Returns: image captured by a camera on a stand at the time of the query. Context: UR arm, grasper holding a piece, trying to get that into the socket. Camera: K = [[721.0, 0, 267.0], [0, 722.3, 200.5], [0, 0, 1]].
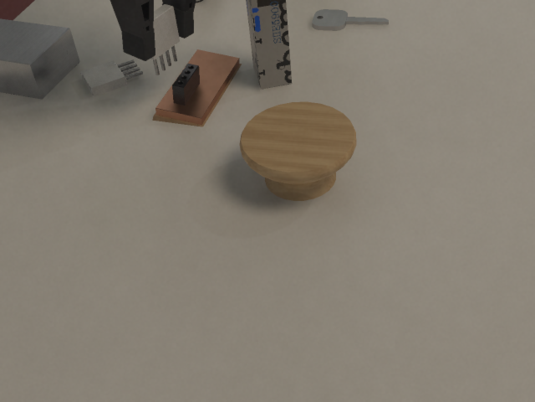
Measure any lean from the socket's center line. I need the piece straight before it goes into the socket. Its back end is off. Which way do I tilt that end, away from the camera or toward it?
Toward the camera.
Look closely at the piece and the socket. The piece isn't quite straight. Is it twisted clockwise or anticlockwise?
clockwise
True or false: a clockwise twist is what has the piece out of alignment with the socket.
True
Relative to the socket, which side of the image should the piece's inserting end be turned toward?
Left
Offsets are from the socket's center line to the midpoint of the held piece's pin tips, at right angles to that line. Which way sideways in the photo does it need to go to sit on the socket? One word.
right
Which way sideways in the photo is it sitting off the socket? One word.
left
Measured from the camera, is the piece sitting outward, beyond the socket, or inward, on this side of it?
Outward
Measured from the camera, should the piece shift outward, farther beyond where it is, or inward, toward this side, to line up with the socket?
Inward
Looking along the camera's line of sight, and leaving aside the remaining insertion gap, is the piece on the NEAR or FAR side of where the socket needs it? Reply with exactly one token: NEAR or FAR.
FAR
